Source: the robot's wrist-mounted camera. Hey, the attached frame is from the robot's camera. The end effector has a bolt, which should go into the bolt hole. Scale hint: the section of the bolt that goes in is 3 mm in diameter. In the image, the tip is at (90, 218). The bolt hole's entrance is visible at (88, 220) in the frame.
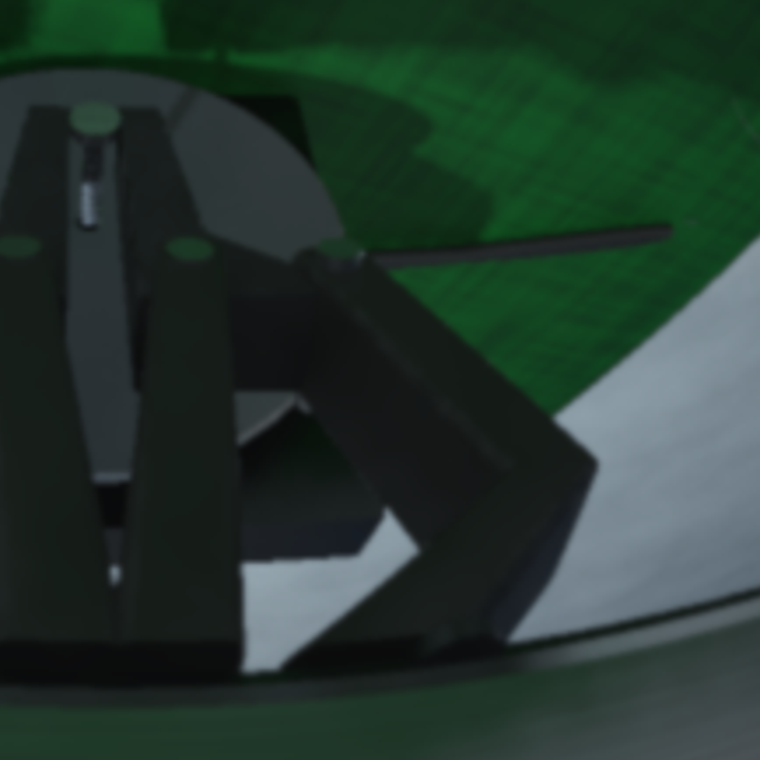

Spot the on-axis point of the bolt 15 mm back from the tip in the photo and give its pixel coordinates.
(93, 147)
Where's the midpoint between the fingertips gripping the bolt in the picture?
(93, 143)
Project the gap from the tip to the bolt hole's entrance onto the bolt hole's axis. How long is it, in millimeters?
5.2 mm
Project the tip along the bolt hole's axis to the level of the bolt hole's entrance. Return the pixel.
(89, 240)
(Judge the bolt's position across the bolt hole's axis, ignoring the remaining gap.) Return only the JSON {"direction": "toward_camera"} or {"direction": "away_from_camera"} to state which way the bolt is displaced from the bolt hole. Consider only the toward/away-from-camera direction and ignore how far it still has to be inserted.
{"direction": "toward_camera"}
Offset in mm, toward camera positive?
4.1 mm
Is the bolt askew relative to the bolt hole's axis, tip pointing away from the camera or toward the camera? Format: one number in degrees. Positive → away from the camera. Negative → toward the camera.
-1
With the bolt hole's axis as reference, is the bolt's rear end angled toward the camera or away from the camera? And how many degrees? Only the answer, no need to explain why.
away, 1°
